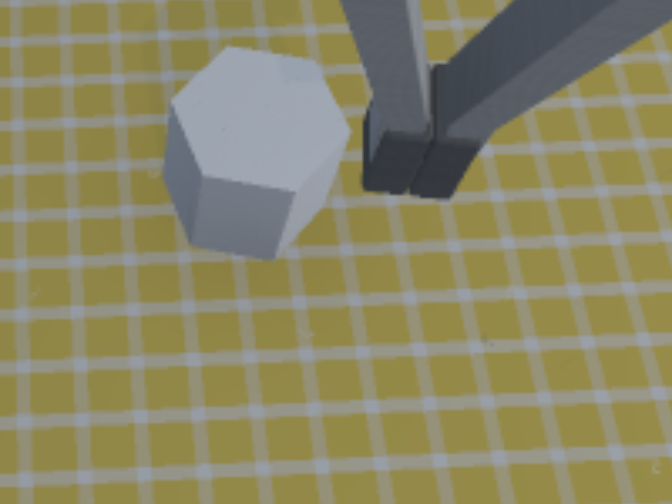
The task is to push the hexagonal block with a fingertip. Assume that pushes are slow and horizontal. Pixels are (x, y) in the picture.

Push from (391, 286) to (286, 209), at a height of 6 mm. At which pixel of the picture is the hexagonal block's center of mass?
(250, 156)

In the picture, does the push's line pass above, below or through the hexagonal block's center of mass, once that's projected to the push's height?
Through it

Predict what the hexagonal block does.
It slides along with almost no turn.
